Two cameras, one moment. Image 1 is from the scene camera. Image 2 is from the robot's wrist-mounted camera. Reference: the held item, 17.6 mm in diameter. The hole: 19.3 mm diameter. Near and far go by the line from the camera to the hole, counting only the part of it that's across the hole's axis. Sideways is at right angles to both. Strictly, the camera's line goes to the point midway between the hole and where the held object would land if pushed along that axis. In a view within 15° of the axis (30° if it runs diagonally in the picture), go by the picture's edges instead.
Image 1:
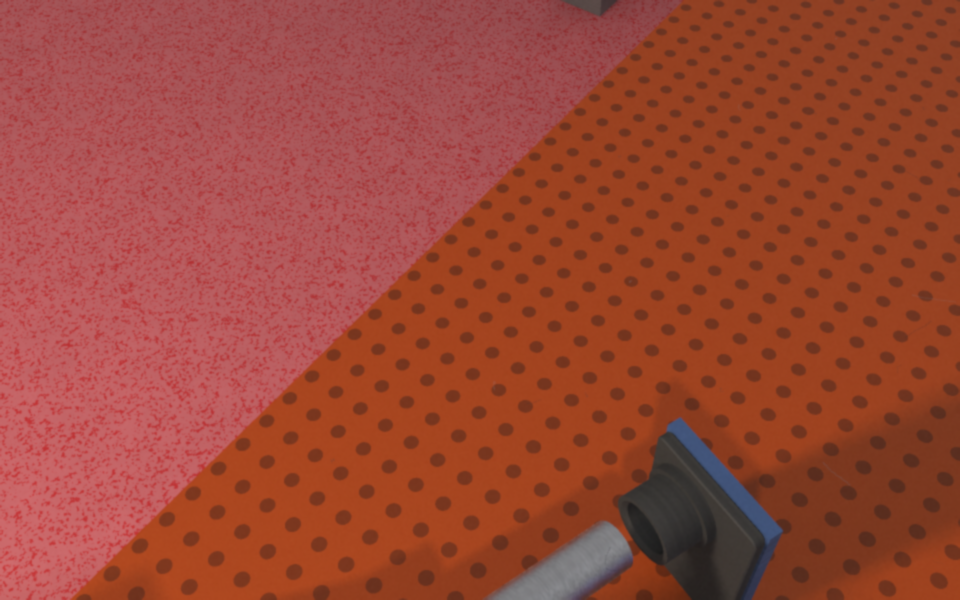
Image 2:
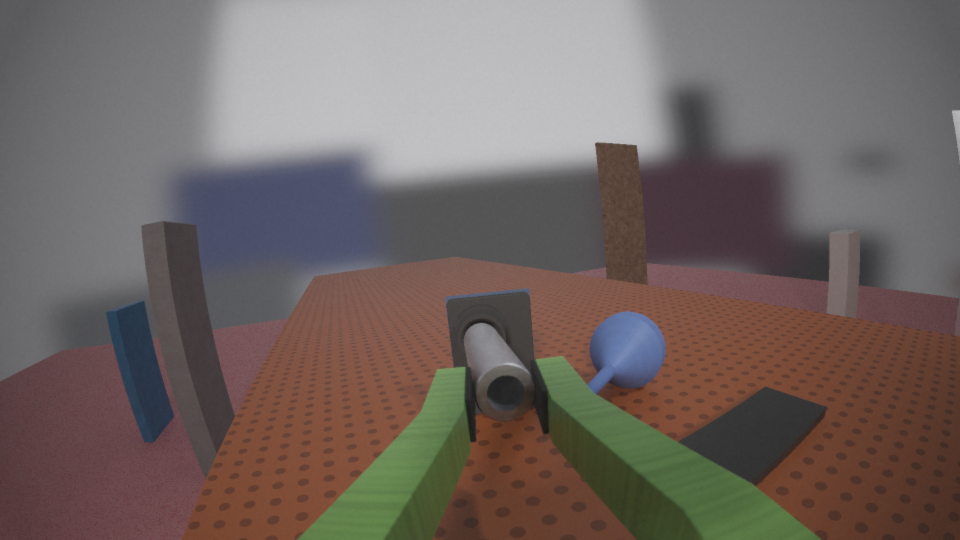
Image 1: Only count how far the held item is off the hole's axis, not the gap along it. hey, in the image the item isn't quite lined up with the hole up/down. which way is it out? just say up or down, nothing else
up

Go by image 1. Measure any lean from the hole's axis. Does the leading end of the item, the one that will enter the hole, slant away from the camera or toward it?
away

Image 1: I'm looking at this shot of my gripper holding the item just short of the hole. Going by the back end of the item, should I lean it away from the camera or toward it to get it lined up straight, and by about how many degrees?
Away from the camera, 8°

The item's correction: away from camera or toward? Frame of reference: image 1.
Away from the camera.

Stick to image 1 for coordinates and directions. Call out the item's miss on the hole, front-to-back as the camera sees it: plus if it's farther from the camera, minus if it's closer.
-2.4 mm
